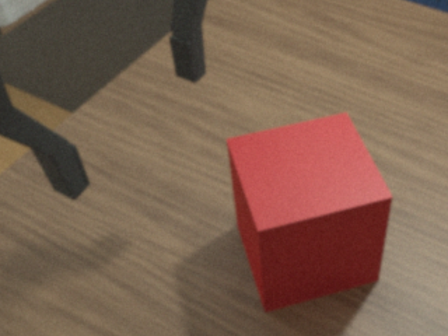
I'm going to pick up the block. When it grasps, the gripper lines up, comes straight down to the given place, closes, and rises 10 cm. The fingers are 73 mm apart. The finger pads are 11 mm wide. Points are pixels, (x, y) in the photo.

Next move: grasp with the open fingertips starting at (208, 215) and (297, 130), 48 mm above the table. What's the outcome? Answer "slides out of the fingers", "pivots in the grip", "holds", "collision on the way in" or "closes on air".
slides out of the fingers
